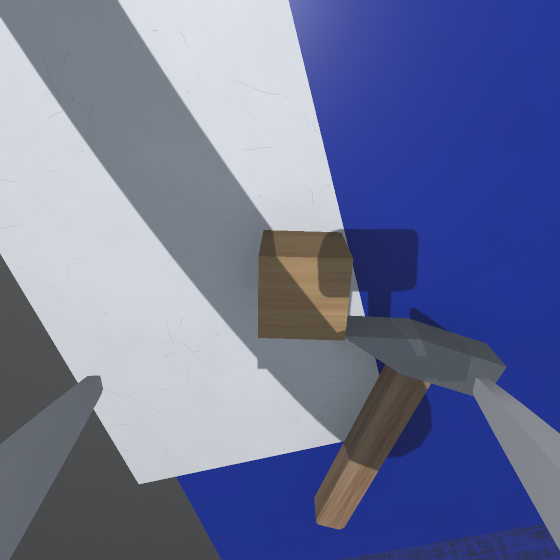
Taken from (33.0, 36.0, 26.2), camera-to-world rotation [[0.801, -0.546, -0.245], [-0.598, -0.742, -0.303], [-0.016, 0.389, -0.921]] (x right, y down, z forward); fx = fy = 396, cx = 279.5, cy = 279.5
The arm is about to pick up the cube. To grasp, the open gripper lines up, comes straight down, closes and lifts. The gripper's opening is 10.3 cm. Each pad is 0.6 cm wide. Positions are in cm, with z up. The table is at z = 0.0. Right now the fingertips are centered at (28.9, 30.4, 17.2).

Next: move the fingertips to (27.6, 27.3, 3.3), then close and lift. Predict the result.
It's held firmly, and lifts cleanly.
